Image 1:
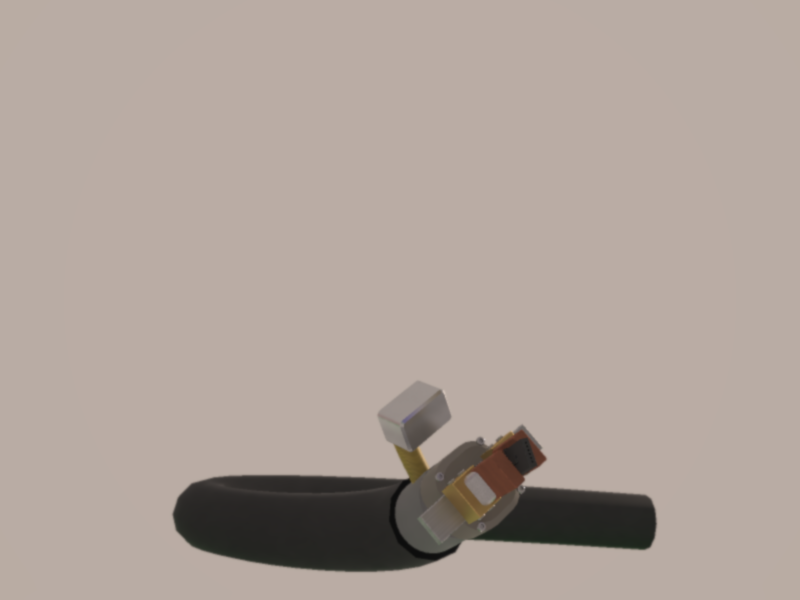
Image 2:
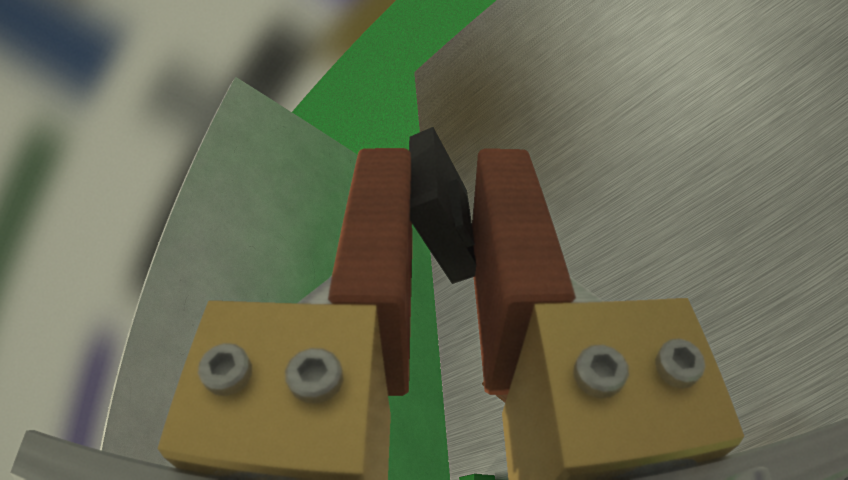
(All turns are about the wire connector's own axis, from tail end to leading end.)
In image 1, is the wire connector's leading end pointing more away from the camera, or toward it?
Toward

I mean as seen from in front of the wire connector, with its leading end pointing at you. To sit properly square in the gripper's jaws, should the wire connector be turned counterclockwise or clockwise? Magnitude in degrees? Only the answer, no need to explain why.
25.7° counterclockwise

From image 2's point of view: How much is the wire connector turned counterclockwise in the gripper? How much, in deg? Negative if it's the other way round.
25.7

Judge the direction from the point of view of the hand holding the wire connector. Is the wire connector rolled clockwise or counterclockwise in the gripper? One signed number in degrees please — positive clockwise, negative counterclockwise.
-25.7

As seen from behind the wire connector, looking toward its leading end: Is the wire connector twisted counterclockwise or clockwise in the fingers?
Counterclockwise
